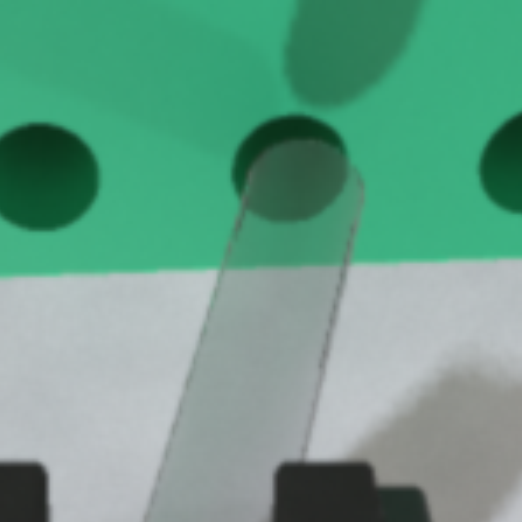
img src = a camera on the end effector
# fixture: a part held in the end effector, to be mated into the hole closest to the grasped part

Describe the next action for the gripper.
Swing the part's back end 16.9 deg right and 3.0 deg to the near side, pivoting on its tip. Move the part 1 mm left and 2 mm to the far side. Then push it straight in.
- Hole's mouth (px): (290,170)
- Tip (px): (307,185)
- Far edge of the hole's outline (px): (303,220)
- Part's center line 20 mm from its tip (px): (271,319)
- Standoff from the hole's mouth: 8 mm
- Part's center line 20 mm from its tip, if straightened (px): (335,298)
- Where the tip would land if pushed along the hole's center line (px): (297,148)
